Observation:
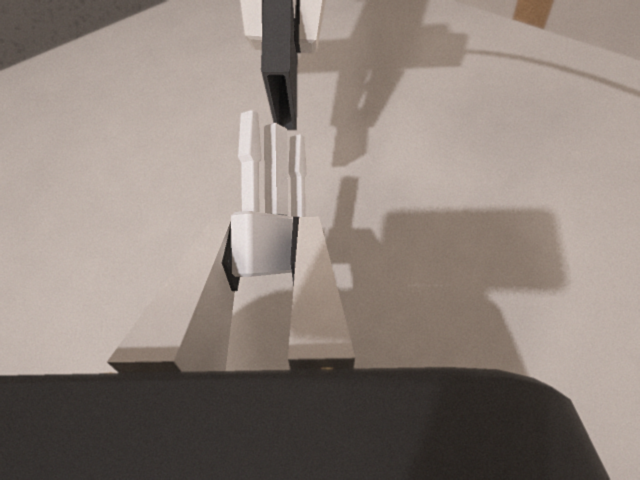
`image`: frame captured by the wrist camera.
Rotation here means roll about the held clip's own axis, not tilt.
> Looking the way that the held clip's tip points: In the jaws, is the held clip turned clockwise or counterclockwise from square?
counterclockwise
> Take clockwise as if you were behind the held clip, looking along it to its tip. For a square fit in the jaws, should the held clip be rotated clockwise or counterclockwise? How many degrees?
31° clockwise
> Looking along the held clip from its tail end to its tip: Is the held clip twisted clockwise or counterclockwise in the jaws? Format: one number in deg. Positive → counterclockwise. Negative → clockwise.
31
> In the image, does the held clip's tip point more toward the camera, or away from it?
away
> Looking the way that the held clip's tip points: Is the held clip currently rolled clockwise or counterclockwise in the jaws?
counterclockwise
